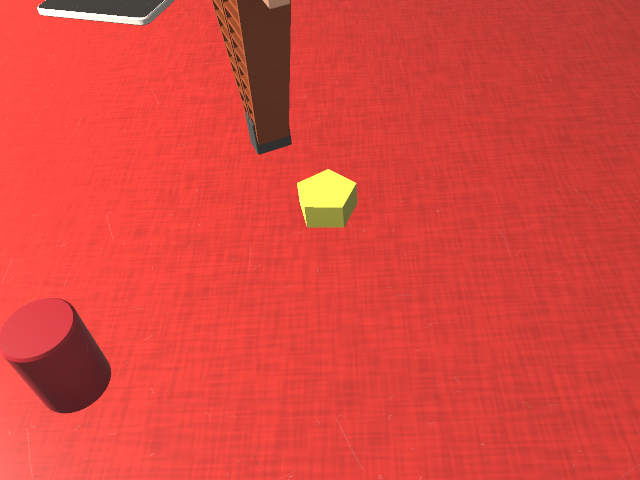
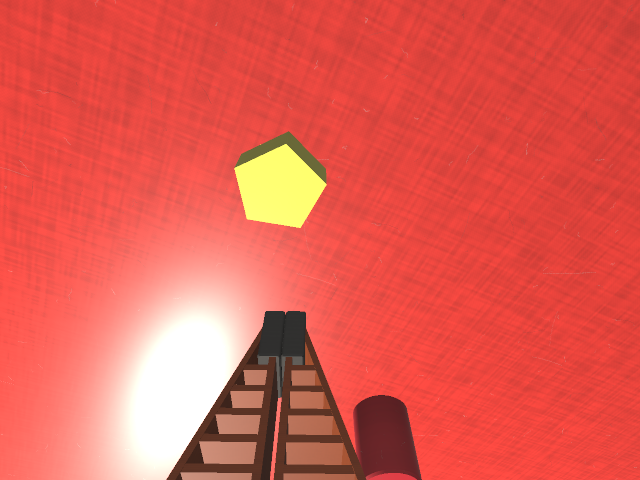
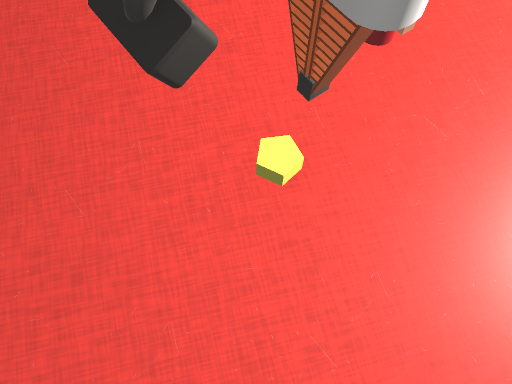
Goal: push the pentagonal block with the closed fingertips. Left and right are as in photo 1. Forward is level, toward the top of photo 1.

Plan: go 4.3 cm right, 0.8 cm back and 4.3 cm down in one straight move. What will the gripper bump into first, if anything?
Nothing
